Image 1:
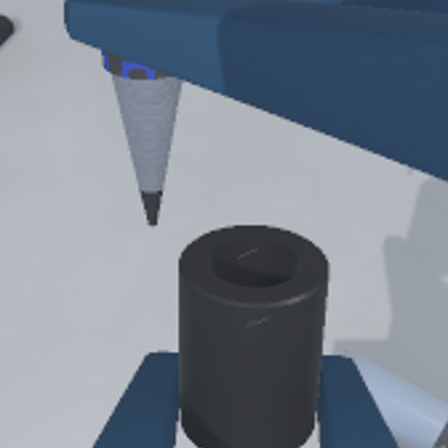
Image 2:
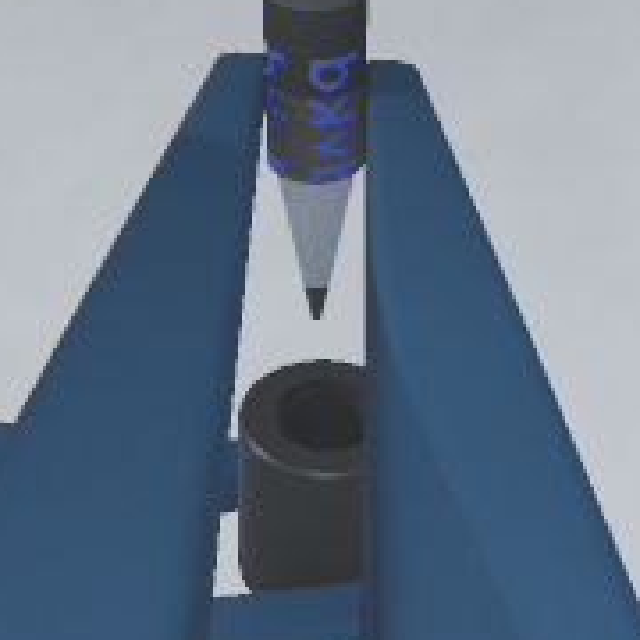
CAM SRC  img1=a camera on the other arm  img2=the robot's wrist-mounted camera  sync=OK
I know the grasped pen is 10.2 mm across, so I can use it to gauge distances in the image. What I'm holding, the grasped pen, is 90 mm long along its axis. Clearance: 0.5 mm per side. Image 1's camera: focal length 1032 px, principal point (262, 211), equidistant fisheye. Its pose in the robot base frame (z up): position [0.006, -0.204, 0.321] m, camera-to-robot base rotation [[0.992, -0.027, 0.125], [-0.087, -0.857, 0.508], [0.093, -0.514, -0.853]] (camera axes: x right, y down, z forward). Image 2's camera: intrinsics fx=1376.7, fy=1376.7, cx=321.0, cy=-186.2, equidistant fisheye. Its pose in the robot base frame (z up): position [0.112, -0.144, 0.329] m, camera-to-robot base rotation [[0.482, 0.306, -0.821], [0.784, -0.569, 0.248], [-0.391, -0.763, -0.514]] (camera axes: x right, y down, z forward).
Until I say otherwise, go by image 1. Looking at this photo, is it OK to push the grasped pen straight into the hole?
Not yet. Swing the grasped pen's rear end 2° to the far side, pivoting on its leading end. Shift the grasped pen 12.4 mm right and 4.4 mm to the near side. Then push it straight in.
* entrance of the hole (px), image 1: (254, 261)
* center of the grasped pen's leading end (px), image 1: (152, 224)
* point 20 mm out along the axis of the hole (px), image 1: (260, 111)
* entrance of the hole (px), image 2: (326, 413)
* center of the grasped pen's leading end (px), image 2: (316, 317)
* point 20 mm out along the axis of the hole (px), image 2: (334, 268)
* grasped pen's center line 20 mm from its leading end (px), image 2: (315, 172)
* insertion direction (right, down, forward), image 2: [-0.04, 0.94, 0.33]
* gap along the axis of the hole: 2.5 mm
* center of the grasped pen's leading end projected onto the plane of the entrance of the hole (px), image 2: (315, 334)
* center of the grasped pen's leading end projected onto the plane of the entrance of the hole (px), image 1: (153, 241)
